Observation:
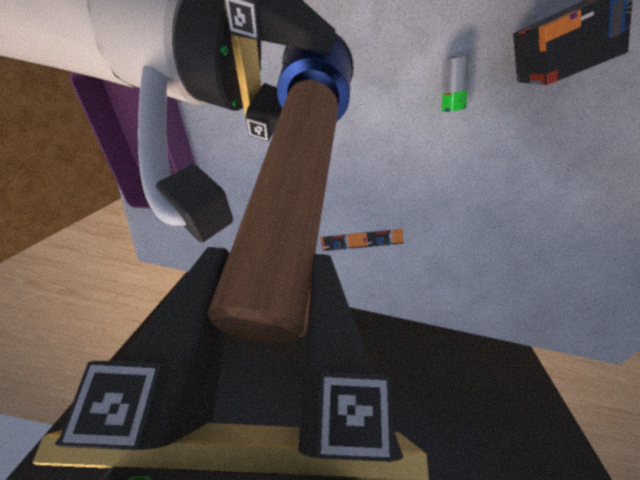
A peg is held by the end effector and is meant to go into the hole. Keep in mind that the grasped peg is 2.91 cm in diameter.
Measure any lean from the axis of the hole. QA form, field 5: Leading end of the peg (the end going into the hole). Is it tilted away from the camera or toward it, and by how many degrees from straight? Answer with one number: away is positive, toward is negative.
4°

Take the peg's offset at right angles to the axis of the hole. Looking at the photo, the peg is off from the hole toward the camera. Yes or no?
Yes

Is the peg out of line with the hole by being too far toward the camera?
Yes

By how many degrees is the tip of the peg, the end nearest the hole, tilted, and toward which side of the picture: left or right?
3° to the right
